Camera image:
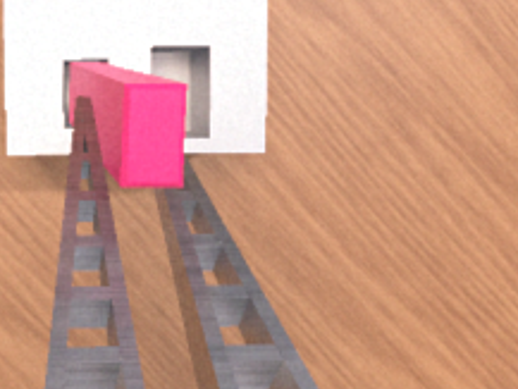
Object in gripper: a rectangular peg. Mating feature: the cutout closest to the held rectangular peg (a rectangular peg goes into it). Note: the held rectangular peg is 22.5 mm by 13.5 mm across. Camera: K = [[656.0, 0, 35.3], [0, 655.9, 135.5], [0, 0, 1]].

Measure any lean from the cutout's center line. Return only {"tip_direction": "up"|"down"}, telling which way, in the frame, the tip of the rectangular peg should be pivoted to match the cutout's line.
{"tip_direction": "down"}
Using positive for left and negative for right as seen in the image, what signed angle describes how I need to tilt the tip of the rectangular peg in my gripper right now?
-6°
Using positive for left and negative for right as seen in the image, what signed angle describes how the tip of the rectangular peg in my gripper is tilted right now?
6°
